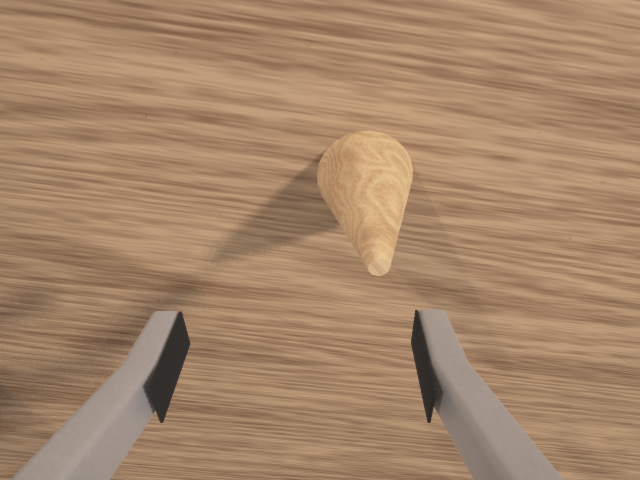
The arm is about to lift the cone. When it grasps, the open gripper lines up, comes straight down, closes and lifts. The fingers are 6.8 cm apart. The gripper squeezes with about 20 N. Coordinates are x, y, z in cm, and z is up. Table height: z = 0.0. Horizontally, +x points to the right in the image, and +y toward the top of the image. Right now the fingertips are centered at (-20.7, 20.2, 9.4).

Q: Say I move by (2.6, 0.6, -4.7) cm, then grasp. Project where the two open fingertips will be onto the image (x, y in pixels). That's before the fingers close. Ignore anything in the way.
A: (285, 227) and (464, 225)

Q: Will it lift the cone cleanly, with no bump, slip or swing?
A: Yes.
